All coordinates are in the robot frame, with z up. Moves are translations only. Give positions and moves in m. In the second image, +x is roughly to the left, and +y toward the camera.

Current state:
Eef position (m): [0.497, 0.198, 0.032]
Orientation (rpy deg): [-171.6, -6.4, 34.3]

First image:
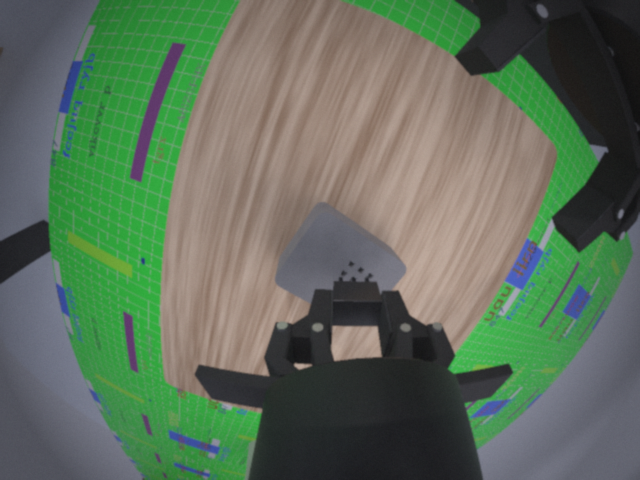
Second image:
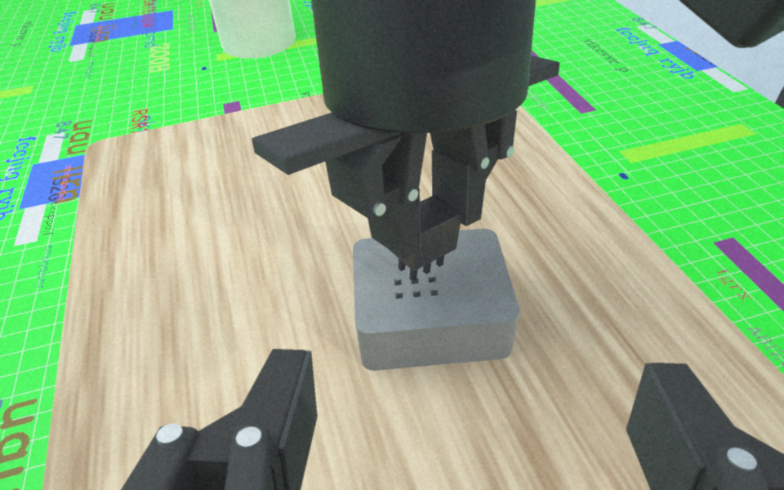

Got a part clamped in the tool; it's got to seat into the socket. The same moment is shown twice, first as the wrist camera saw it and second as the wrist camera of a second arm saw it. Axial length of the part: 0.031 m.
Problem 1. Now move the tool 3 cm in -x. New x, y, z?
[0.467, 0.198, 0.032]
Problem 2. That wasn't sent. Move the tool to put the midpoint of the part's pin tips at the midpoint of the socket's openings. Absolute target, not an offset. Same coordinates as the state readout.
[0.500, 0.201, 0.022]
